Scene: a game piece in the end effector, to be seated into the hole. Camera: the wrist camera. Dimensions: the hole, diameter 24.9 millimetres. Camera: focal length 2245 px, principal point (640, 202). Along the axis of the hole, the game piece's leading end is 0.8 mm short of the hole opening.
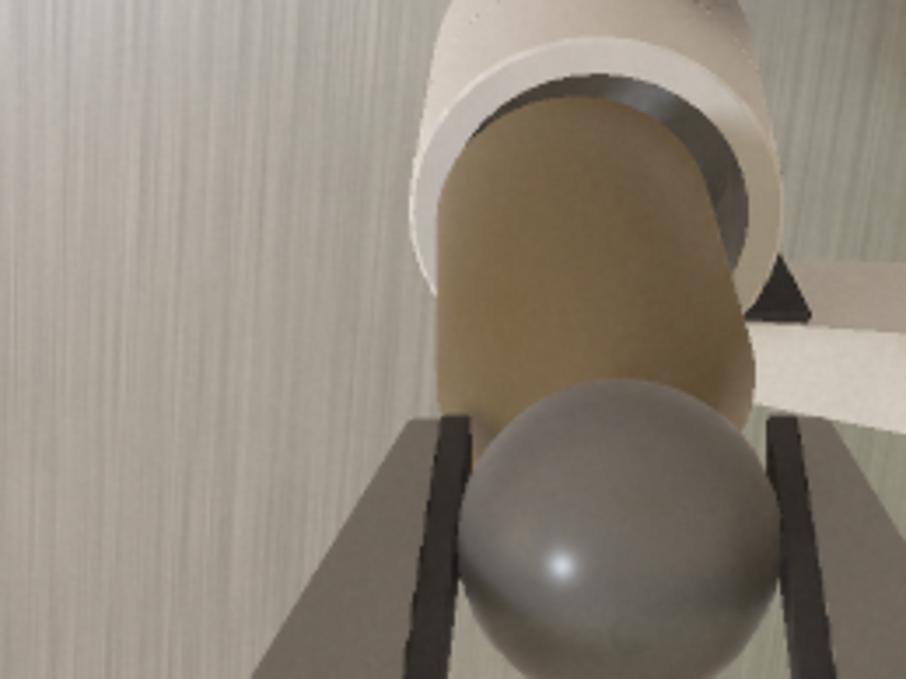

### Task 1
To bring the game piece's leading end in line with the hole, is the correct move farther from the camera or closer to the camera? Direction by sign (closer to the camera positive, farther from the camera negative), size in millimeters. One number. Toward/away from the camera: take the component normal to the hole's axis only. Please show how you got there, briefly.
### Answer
Leading end at (573, 222), hole at (597, 216)
Gap along the axis ≈ 0.8 mm
Pushed straight in, it lands at (573, 218)
Its miss has a component of 2.6 px farther from the camera
Scale that way ≈ 11.15 px/mm
Offset = 2.6 / 11.15 = 0.2 mm
=> 0.2
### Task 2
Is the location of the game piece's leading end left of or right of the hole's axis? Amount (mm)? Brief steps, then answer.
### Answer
Leading end at (573, 222), hole at (597, 216)
Gap along the axis ≈ 0.8 mm
Pushed straight in, it lands at (573, 218)
Its miss has a component of 23.7 px left
Scale that way ≈ 12.2 px/mm
Offset = 23.7 / 12.2 = 1.9 mm
=> left, 1.9 mm
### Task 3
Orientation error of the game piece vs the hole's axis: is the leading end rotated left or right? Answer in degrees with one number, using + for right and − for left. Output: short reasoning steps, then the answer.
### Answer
Leading end at (573, 222)
50 mm back along its center line: (621, 554)
If it were straight, that would be at (571, 557)
The difference has a component of 50.5 px right
At about 16.32 px/mm, that's 50.5 / 16.32 = 3.1 mm
Its back end leans asin(3.1 / 50) = 4° that way, so its leading end points left
=> -4
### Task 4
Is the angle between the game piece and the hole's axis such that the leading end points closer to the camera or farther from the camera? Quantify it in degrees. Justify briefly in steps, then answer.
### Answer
Leading end at (573, 222)
50 mm back along its center line: (621, 554)
If it were straight, that would be at (571, 557)
The difference has a component of 1.0 px closer to the camera
At about 13.92 px/mm, that's 1.0 / 13.92 = 0.1 mm
Its back end leans asin(0.1 / 50) = 0° that way
=> 0°
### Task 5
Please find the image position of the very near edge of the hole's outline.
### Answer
(597, 74)
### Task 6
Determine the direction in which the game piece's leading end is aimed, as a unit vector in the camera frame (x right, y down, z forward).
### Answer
[-0.09, -0.40, 0.91]
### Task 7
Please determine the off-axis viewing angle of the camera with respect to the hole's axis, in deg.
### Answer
24°
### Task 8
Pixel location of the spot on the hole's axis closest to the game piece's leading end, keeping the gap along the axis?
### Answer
(597, 220)
